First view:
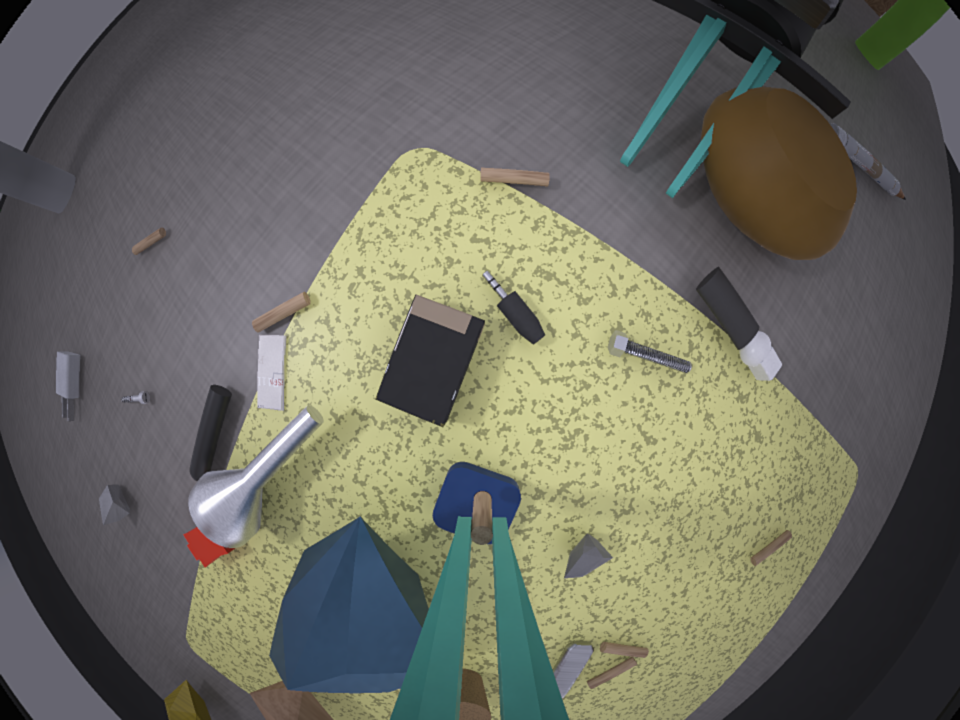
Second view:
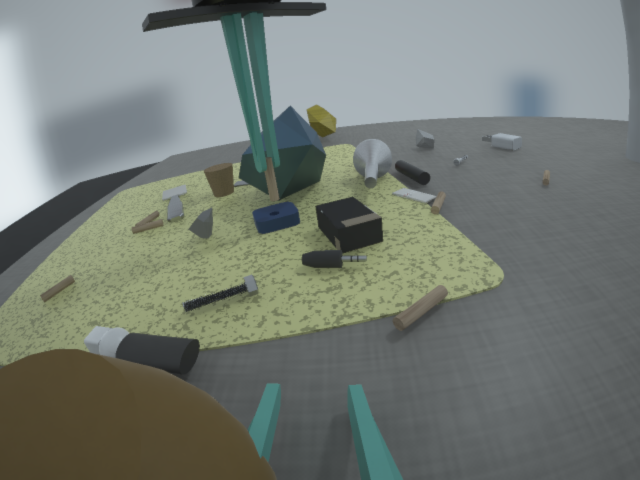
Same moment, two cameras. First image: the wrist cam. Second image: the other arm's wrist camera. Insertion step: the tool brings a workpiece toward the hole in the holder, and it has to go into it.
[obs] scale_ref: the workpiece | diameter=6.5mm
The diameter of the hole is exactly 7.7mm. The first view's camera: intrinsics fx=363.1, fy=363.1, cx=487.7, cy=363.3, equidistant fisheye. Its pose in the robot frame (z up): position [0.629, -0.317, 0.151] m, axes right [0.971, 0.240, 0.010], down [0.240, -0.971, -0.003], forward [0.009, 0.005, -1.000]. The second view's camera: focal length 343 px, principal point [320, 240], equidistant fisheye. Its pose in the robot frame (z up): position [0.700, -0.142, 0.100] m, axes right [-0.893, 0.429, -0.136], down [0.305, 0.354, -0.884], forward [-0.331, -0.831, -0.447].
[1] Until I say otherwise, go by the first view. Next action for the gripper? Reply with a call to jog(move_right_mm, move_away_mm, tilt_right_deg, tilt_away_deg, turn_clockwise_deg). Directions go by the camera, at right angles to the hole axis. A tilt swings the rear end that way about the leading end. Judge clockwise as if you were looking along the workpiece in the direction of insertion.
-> jog(0.0, 4.7, 0, 0, 0)
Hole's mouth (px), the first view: [482, 499]
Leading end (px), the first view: [482, 499]
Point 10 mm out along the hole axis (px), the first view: [482, 508]
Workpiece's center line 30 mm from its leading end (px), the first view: [481, 534]
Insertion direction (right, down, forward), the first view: [-0.01, 0.00, 1.00]
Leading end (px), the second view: [274, 199]
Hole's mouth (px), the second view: [274, 213]
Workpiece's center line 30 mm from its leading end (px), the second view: [267, 159]
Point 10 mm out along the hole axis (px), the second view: [271, 200]
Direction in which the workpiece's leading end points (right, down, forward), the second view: [0.13, 0.89, 0.45]
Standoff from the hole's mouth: 12 mm
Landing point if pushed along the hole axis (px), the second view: [277, 214]
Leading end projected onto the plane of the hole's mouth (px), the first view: [482, 488]
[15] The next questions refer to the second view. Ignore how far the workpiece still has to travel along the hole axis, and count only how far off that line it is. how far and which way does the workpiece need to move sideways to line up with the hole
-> 2 mm left
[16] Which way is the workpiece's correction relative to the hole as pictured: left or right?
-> Left
